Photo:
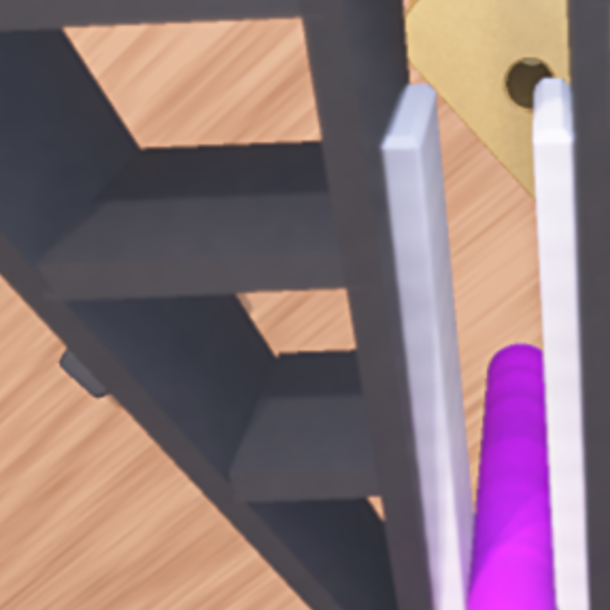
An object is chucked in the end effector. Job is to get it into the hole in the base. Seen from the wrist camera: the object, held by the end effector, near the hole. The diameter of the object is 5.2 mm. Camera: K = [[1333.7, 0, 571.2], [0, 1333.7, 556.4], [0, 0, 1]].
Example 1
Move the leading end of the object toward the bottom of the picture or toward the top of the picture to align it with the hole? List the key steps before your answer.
Tip at (521, 371), hole at (530, 85)
Gap along the axis ≈ 78.7 mm
Pushed straight in, it lands at (531, 96)
Its miss has a component of 11.3 px toward the bottom of the picture
Scale that way ≈ 8.19 px/mm
Offset = 11.3 / 8.19 = 1.4 mm
=> up
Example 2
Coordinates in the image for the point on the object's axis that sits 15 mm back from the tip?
(517, 469)
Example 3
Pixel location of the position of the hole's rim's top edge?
(529, 60)
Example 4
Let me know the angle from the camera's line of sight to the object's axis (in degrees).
26
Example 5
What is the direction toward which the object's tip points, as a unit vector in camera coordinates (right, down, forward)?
[-0.01, -0.55, 0.83]
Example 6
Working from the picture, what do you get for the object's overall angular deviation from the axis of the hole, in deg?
0
